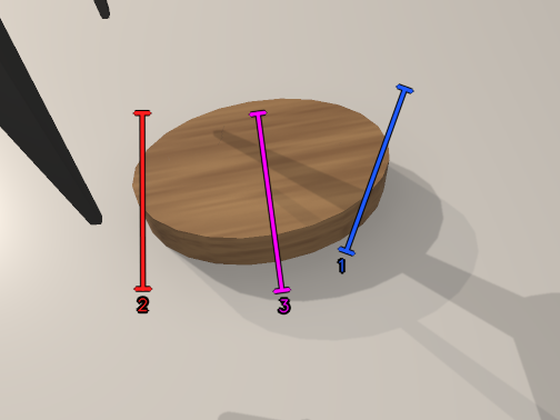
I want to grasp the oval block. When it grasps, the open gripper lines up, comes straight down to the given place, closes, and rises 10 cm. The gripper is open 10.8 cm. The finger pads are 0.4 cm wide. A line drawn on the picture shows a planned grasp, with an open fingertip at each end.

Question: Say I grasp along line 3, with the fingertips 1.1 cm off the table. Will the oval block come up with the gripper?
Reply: Yes.
